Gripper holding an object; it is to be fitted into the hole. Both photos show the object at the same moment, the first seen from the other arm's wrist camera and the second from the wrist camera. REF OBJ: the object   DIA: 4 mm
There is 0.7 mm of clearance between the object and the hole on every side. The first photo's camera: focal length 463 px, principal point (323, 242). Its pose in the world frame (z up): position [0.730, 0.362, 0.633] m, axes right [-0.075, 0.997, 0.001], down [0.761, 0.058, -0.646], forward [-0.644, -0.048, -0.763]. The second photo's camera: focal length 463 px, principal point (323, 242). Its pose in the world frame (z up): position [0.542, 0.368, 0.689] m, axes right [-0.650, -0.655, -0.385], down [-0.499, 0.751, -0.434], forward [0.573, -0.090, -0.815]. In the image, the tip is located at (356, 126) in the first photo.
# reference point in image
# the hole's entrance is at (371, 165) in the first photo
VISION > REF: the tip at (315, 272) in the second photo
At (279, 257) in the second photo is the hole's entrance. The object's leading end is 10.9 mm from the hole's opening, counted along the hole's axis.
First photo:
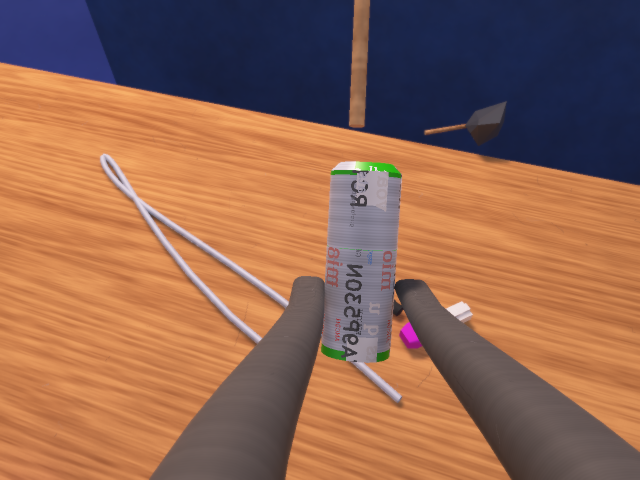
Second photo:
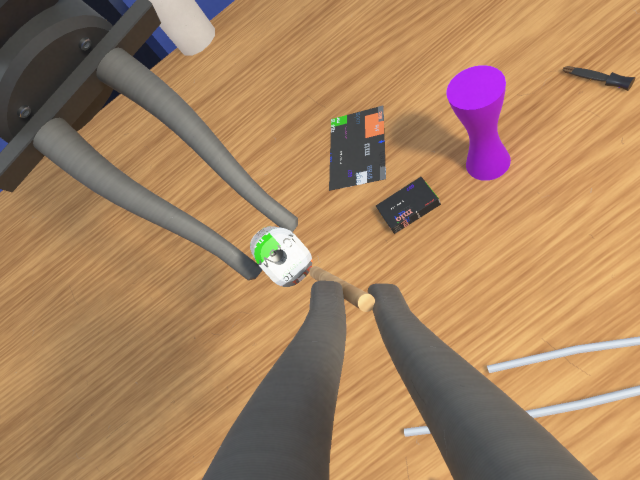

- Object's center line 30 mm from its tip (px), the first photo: (361, 9)
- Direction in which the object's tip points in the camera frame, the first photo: [-0.04, 1.00, 0.04]
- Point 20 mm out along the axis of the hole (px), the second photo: (285, 262)
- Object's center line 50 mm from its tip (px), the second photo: (361, 300)
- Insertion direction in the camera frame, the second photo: [-0.19, -0.05, 0.98]
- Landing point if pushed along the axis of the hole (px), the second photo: (309, 268)
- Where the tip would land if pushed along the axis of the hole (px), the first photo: (354, 167)

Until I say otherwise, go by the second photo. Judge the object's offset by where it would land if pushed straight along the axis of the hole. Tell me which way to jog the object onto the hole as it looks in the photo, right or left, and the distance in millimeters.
Left, 11 millimeters

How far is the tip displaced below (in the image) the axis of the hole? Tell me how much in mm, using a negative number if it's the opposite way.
4
